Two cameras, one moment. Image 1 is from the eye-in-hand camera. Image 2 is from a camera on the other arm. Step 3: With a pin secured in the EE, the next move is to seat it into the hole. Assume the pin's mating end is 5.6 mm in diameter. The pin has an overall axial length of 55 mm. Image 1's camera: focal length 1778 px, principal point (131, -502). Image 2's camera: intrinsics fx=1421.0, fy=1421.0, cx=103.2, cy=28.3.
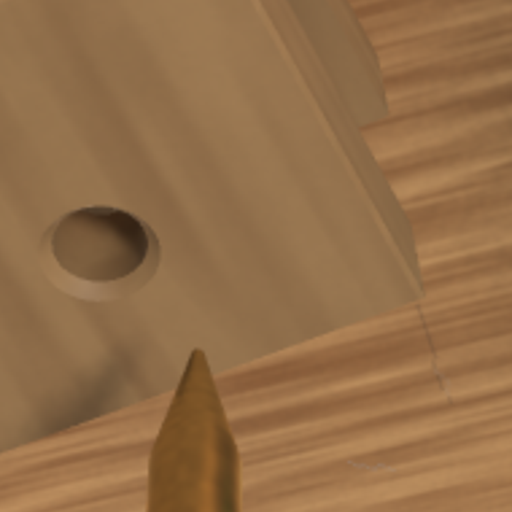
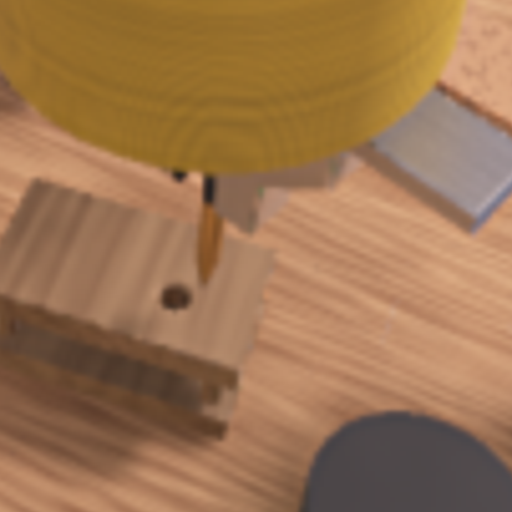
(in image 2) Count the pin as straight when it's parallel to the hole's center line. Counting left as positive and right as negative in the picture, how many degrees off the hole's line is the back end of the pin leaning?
2°
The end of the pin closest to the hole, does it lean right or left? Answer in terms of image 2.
It leans right.
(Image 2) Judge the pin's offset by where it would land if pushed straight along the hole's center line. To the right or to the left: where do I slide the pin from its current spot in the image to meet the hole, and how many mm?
To the left, 5.8 mm
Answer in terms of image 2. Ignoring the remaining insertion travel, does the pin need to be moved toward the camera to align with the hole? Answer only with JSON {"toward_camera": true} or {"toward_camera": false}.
{"toward_camera": false}
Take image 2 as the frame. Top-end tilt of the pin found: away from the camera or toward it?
The top end is tilted 3° away from the camera.
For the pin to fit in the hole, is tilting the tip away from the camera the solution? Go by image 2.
Yes
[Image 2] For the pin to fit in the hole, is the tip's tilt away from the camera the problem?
No
